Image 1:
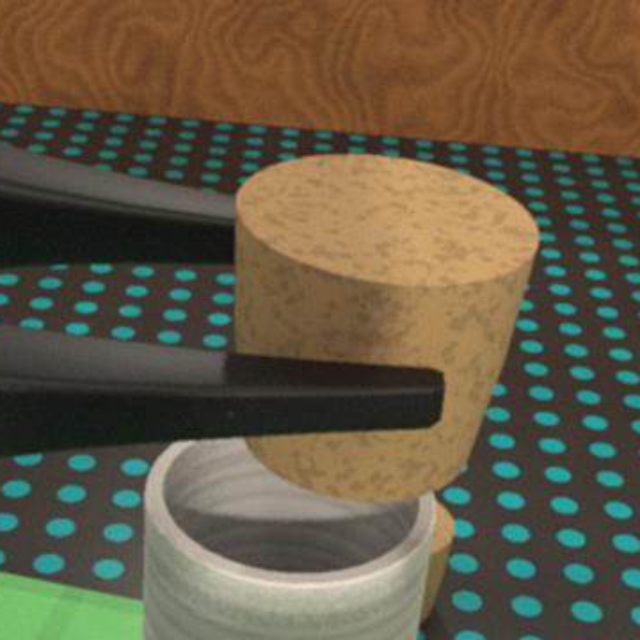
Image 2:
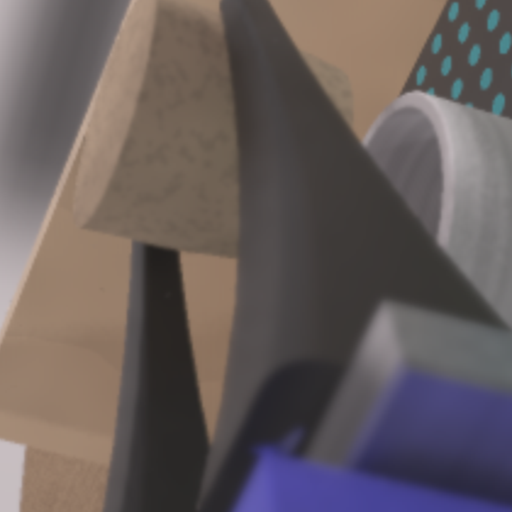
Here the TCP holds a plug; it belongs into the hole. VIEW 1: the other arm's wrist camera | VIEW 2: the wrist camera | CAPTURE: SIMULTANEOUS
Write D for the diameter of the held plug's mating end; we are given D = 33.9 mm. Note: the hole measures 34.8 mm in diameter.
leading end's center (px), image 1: (355, 433)
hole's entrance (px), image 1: (291, 491)
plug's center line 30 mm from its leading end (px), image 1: (386, 224)
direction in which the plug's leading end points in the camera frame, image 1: [-0.10, 0.84, 0.53]
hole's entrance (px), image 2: (385, 224)
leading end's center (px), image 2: (311, 164)
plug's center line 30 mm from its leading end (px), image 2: (122, 106)
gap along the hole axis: 11 mm
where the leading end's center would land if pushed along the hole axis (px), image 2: (379, 184)
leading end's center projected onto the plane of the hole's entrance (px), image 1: (347, 501)
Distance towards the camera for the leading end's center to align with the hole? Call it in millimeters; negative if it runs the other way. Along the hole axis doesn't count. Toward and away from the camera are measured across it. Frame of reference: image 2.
+6
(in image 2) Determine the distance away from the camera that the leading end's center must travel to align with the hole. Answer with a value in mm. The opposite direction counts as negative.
-6
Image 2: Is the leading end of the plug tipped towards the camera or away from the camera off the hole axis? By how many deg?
towards, 1°
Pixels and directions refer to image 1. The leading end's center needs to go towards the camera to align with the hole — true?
no
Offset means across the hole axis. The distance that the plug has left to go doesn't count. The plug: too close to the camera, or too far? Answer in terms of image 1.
Too close
